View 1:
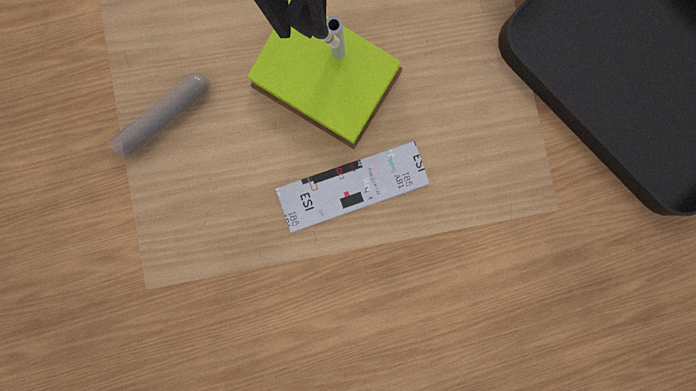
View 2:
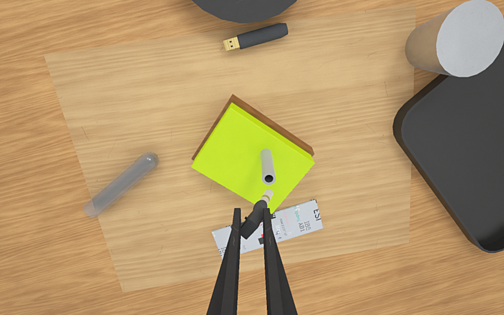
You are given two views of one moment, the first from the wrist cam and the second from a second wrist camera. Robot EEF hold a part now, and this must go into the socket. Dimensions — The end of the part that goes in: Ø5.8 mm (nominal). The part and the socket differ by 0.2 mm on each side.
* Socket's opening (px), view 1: (333, 24)
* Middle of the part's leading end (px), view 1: (335, 43)
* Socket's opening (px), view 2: (268, 178)
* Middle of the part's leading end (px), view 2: (269, 192)
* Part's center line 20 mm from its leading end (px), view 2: (260, 207)
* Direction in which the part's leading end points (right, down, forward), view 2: [0.32, -0.36, 0.87]
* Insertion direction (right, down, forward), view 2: [0.00, -0.40, 0.92]
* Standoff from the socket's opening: 1.0 mm
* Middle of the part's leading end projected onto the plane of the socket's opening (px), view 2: (269, 191)
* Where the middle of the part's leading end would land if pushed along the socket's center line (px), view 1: (335, 44)
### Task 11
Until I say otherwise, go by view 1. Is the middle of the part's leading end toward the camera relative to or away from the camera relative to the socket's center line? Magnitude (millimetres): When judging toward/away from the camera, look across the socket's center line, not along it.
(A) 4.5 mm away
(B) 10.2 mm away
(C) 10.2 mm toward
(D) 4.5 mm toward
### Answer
C
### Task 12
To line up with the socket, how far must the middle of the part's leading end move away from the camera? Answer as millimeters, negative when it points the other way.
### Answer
10.2
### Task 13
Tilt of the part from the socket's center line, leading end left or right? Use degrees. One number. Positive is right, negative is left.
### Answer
19
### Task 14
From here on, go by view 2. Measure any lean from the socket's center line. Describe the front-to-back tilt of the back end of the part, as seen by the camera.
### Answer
Leaning toward the camera
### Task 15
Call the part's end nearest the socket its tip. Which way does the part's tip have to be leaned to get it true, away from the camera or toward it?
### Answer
Toward
